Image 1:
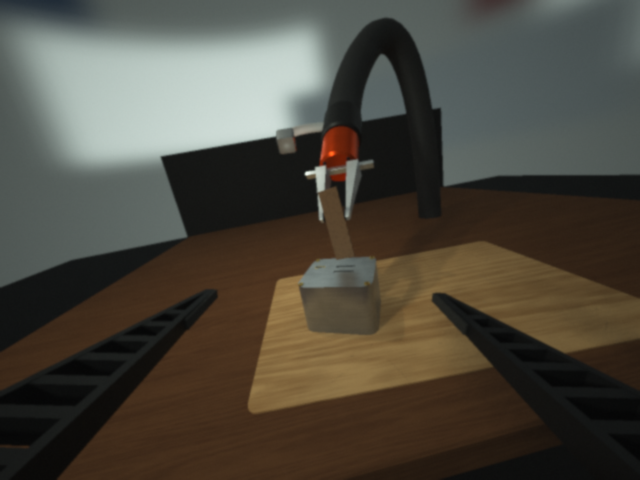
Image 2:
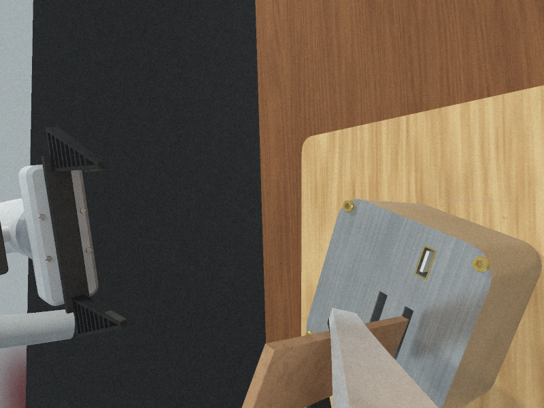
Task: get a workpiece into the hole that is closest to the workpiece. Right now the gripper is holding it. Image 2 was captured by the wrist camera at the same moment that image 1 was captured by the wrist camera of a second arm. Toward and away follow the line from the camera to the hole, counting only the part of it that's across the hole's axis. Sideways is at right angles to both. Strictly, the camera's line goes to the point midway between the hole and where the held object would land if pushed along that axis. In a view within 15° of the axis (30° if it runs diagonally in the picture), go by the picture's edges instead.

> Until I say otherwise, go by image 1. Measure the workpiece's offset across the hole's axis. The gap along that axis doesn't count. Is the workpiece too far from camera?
Yes
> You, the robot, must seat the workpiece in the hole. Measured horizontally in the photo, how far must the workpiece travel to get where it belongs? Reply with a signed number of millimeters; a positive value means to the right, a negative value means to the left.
-1.4 mm
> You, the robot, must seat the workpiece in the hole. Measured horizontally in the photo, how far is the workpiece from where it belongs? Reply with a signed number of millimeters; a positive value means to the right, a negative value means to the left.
+1.4 mm
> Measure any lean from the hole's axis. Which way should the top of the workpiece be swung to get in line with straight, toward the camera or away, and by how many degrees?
Toward the camera, 9°
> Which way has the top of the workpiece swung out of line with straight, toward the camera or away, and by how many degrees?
Away from the camera, 9°
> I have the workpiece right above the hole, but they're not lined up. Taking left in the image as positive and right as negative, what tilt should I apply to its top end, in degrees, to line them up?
-6°
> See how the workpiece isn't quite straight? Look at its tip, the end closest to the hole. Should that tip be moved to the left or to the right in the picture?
Left
